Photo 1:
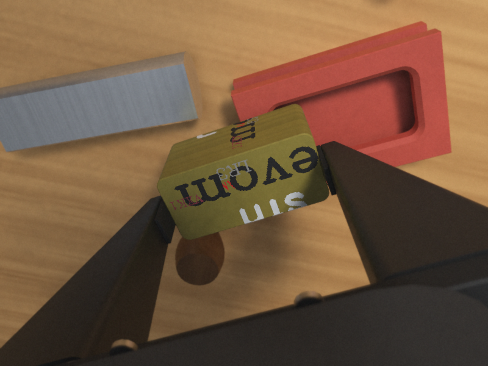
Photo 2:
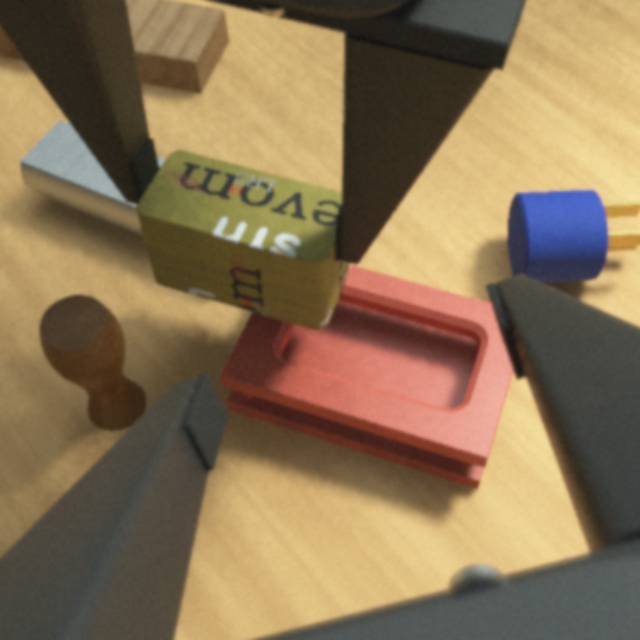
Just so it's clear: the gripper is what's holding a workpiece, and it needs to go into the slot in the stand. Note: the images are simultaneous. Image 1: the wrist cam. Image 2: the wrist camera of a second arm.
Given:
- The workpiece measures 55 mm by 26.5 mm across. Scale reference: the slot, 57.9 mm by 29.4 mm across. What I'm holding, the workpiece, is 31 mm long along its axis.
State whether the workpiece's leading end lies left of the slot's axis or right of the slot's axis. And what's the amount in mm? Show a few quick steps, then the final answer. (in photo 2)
Leading end at (252, 274), slot at (380, 342)
Gap along the axis ≈ 10.2 mm
Pushed straight in, it lands at (256, 294)
Its miss has a component of 120.9 px left
Scale that way ≈ 3.23 px/mm
Offset = 120.9 / 3.23 = 37.4 mm
Final answer: Left, 37.4 mm
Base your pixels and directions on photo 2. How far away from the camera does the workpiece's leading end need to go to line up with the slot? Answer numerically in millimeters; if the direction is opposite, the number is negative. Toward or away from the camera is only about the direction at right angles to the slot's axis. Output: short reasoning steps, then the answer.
Photo 2: leading end at (252, 274), slot at (380, 342)
Photo 1: leading end at (243, 153), slot at (345, 123)
Let g be the gap along the axis, d the offset away from photo 2's camera, and s the offset to the right in photo 2
s ≈ -37.4 mm
In photo 2 it looks 18.7 mm out along the axis: 0.54 g + 0.84 d + 0.12 s = 18.7
In photo 1 it looks -6.8 mm out along the axis: 0.42 g - 0.88 d - 0.2 s = -6.8
Solving: g = 10.2 mm, d = 21.1 mm
Final answer: -21.1
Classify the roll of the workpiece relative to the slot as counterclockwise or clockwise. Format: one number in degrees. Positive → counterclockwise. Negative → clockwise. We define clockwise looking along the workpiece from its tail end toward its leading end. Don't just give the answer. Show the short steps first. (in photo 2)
Across its leading end, its midline runs from (170, 251) to (337, 298)
Matched to the slot, that would run from (171, 250) to (336, 300)
So it's rolled about 2° counterclockwise
Final answer: +2
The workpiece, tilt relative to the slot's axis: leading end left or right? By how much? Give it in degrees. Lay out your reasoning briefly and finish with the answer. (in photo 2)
Leading end at (252, 274)
30 mm back along its center line: (245, 206)
If it were straight, that would be at (240, 208)
The difference has a component of 5.1 px right
At about 3.66 px/mm, that's 5.1 / 3.66 = 1.4 mm
Its tail end leans asin(1.4 / 30) = 3° that way, so its leading end points left
Final answer: Left, 3°
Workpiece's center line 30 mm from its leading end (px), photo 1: (243, 188)
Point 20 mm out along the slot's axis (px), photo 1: (355, 143)
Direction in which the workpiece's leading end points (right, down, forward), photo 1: [0.00, -0.47, 0.88]
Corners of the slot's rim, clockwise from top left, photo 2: (309, 280), (485, 330), (460, 410), (274, 354)
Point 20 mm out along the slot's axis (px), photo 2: (382, 304)
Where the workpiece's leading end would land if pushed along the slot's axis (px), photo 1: (244, 142)
